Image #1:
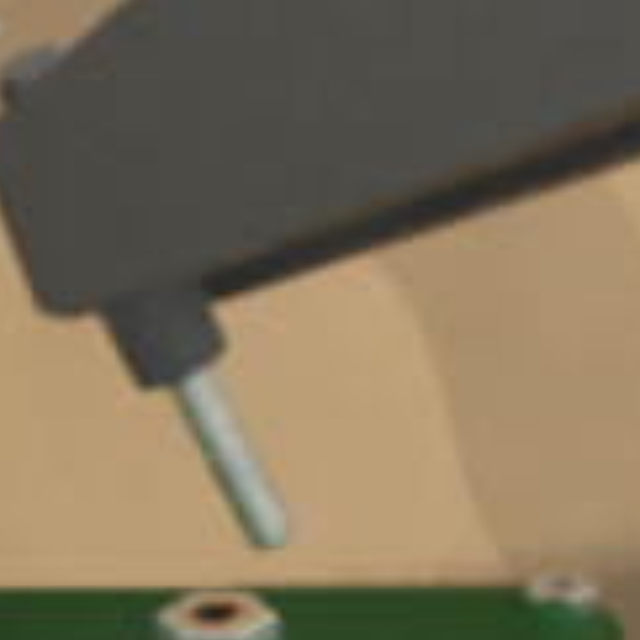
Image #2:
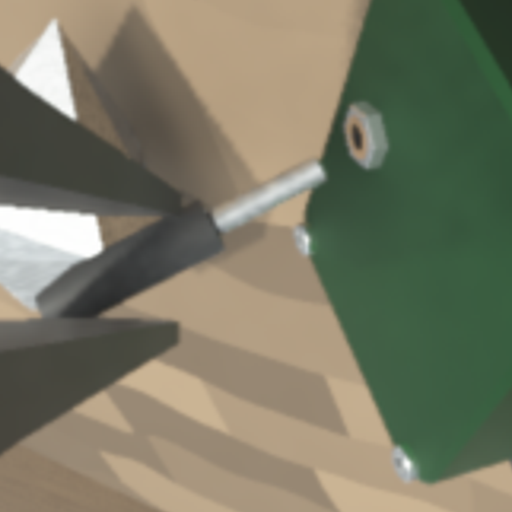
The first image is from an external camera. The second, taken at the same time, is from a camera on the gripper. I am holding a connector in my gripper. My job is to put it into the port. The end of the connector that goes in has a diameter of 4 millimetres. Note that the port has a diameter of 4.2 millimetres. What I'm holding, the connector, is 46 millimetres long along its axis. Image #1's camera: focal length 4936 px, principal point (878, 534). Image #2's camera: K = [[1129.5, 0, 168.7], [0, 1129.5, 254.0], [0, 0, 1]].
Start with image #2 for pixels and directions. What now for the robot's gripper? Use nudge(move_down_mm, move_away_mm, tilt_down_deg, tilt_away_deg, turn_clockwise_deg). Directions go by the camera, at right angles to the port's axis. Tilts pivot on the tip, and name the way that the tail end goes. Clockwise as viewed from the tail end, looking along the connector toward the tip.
nudge(-3.1, 9.4, -14, -17, 0)
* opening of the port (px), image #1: (215, 613)
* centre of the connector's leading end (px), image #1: (275, 541)
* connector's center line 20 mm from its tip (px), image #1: (170, 341)
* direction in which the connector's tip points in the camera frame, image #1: [0.37, 0.82, 0.44]
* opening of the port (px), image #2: (357, 137)
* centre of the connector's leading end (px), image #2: (323, 166)
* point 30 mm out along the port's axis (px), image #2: (173, 179)
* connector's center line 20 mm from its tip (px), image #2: (200, 230)
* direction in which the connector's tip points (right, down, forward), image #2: [0.88, -0.46, -0.09]
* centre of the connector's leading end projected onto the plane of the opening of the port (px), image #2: (386, 151)
